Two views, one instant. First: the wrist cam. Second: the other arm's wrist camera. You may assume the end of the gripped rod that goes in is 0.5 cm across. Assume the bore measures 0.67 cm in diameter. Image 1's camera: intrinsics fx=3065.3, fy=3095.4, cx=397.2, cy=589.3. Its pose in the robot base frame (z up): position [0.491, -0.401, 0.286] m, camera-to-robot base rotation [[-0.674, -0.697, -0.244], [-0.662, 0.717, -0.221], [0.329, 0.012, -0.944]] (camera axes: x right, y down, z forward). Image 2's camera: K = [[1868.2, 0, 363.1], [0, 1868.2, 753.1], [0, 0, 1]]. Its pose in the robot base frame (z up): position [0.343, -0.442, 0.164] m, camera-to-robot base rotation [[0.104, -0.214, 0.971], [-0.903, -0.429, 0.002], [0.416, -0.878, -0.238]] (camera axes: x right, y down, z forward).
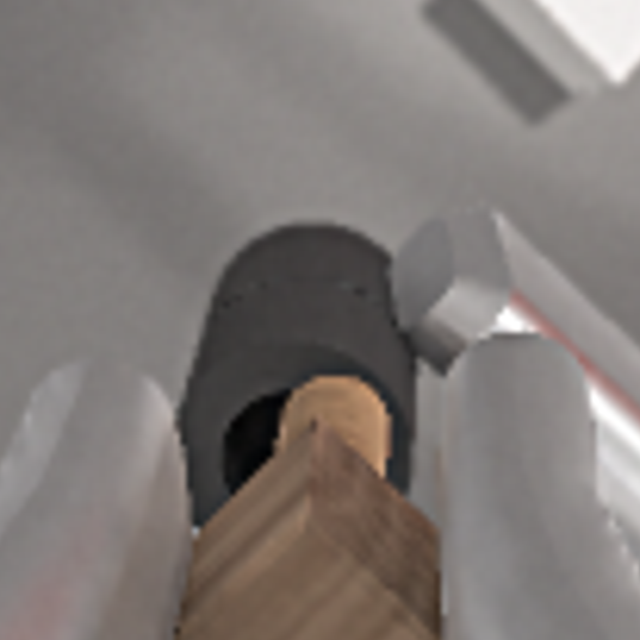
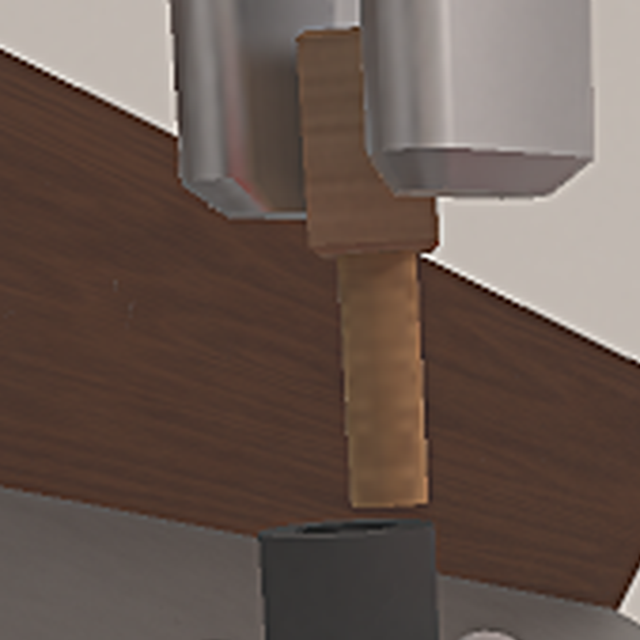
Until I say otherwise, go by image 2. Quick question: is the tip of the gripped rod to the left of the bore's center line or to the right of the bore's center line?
right
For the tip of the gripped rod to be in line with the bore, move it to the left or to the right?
left
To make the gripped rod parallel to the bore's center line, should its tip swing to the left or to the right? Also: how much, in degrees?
0 degrees
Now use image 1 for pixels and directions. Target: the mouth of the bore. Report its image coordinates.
(291, 459)
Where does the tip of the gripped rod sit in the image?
(335, 427)
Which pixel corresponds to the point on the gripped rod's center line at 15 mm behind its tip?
(321, 535)
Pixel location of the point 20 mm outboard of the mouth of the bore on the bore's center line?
(266, 611)
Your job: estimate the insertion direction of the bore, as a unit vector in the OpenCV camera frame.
[0.02, -0.35, 0.94]
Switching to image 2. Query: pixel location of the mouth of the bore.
(345, 527)
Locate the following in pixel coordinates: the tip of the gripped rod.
(389, 503)
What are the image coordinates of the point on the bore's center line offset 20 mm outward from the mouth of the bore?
(327, 209)
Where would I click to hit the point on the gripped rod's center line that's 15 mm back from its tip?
(377, 265)
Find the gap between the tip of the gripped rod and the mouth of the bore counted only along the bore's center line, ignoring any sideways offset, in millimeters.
1.4
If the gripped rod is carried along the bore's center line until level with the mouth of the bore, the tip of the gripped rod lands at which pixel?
(390, 525)
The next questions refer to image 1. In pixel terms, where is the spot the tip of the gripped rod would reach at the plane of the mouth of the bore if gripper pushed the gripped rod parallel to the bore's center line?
(336, 418)
